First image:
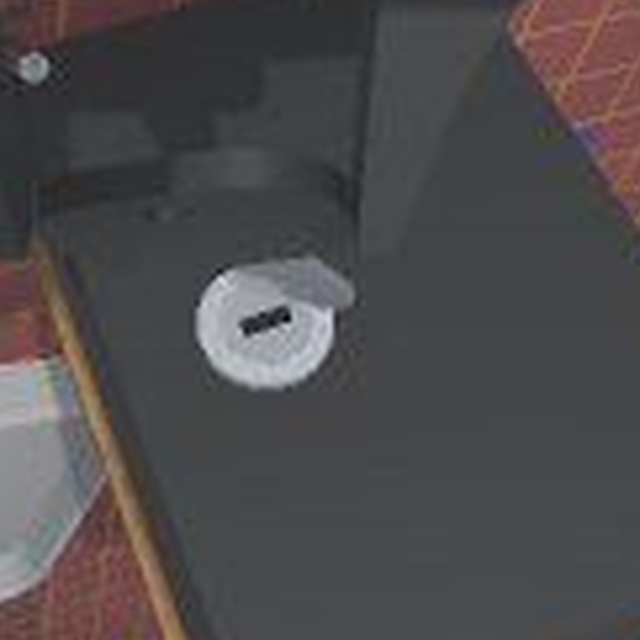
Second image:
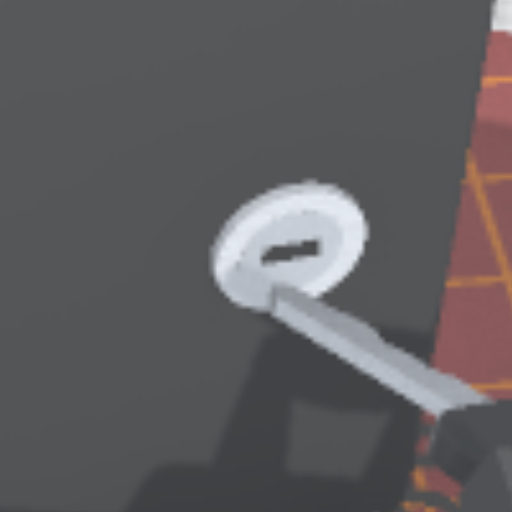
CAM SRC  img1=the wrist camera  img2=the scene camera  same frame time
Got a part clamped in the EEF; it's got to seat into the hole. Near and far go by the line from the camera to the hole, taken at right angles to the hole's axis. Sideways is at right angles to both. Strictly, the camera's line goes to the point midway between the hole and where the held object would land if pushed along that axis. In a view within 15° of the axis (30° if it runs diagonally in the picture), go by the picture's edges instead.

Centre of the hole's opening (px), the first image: (265, 320)
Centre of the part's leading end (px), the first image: (334, 300)
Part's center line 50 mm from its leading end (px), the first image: (176, 201)
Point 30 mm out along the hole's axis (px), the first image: (272, 196)
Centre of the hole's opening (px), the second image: (291, 251)
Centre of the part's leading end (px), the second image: (275, 292)
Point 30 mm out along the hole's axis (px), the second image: (380, 435)
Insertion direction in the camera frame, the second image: [-0.24, -0.73, 0.64]
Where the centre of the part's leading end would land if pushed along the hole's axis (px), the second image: (242, 223)
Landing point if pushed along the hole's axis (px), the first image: (328, 342)

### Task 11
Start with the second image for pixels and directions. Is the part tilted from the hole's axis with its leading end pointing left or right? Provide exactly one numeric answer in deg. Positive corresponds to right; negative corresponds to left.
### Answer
-26

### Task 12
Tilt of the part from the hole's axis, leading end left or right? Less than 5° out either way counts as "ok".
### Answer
Left

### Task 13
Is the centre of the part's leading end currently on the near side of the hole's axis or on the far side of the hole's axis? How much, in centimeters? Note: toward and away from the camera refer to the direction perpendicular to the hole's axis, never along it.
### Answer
Near side, 0.8 cm

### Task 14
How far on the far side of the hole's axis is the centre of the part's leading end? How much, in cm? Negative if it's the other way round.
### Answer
-0.8
